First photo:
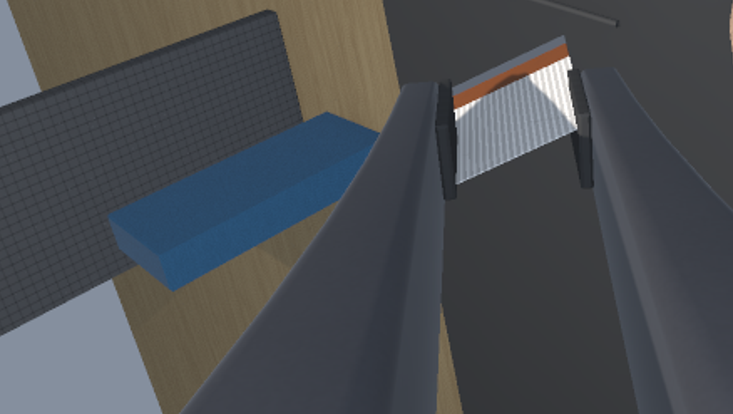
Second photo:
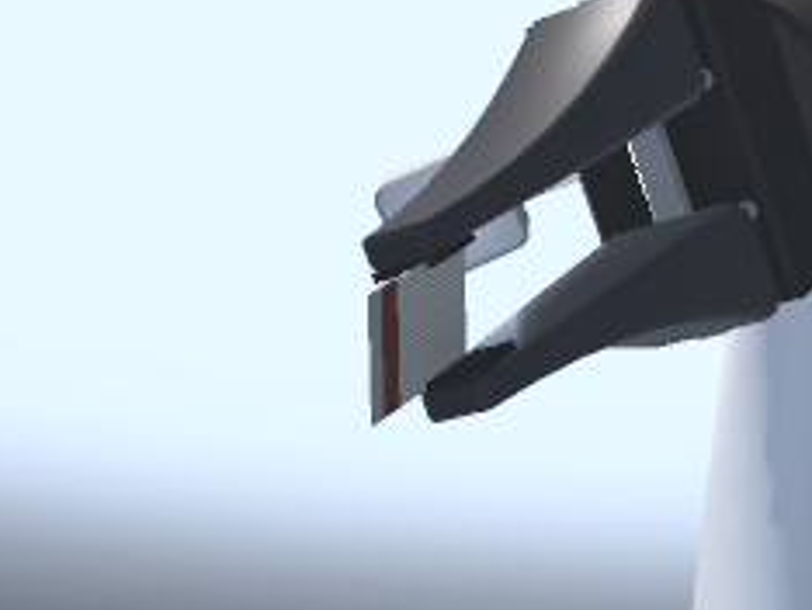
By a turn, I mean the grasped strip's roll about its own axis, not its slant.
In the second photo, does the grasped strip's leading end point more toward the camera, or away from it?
Toward
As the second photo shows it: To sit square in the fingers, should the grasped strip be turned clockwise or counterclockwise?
Counterclockwise
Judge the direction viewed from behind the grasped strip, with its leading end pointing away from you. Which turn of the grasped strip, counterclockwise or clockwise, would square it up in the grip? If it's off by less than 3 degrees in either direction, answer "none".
Clockwise
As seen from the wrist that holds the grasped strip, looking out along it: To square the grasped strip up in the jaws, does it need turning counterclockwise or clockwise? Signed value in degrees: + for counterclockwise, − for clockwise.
-23
